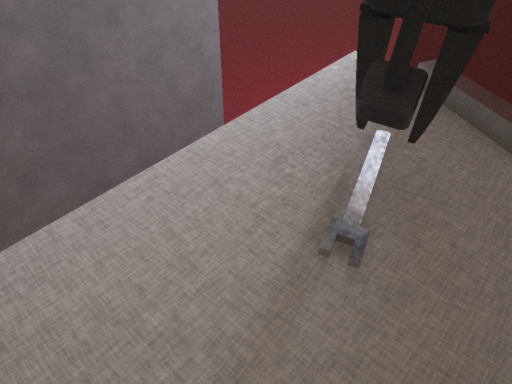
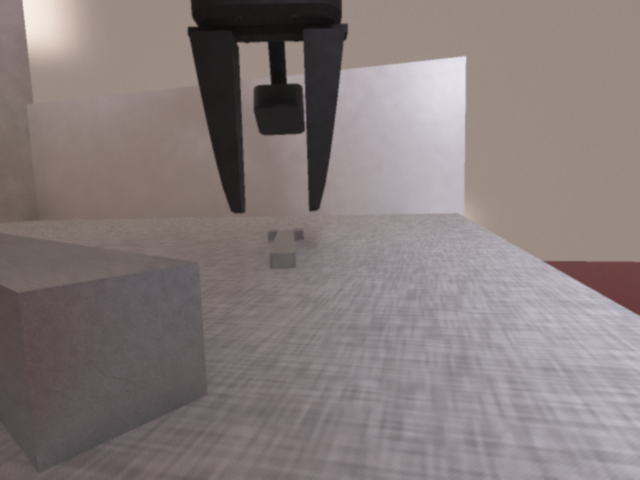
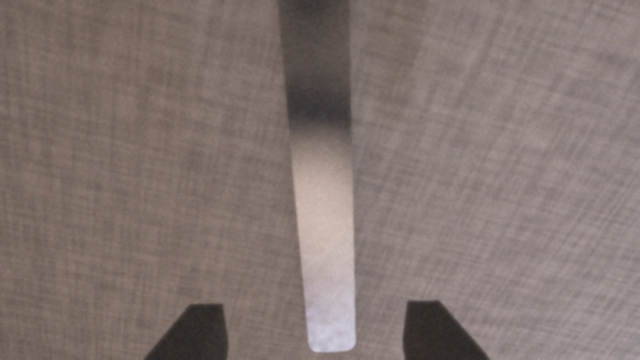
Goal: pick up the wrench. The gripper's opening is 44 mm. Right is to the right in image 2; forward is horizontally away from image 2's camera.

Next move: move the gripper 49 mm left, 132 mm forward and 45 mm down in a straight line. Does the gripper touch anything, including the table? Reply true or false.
true
